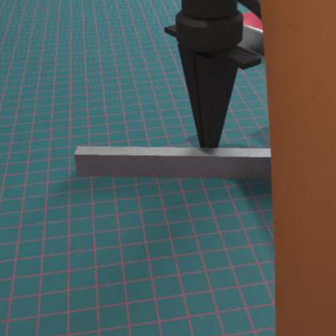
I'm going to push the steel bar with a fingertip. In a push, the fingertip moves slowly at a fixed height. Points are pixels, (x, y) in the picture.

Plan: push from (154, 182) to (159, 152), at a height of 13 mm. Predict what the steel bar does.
It slides, and turns clockwise by about 20° (seen from above).

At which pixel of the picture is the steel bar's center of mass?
(182, 162)

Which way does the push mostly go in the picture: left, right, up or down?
up
